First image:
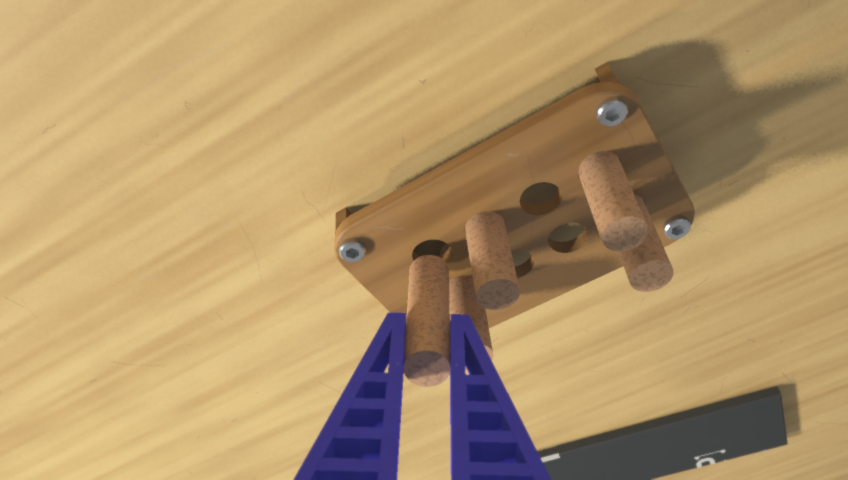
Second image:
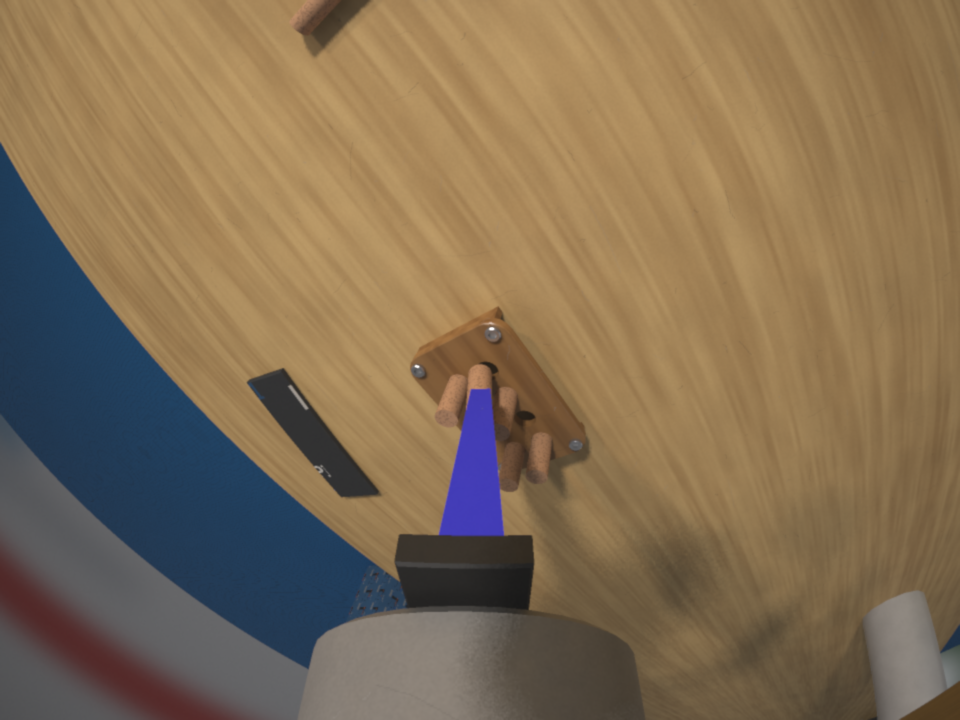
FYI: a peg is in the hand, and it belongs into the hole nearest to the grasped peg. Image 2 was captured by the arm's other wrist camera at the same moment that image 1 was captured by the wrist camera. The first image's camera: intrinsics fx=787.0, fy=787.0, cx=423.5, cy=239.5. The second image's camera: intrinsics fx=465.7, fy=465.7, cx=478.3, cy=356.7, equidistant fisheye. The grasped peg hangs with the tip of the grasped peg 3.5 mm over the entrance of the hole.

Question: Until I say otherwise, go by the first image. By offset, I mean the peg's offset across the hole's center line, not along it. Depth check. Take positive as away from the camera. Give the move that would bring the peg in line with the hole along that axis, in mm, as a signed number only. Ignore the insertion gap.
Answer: -2.0
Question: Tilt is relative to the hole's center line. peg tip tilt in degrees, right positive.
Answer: 4
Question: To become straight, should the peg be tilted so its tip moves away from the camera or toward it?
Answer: It should be tilted so its tip moves toward the camera.
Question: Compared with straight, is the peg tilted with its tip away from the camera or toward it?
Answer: It's tilted with its tip away from the camera.
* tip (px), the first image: (429,271)
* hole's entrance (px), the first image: (432,254)
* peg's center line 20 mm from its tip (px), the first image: (428,324)
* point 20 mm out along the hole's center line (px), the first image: (439,318)
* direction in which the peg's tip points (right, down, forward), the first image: [0.02, -0.51, 0.86]
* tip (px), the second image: (480,374)
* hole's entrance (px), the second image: (487,371)
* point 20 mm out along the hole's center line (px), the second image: (476,404)
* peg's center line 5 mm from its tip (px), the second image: (479,381)
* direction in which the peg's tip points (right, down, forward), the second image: [0.02, -0.51, 0.86]
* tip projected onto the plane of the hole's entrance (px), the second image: (481,368)
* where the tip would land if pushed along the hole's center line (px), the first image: (428,261)
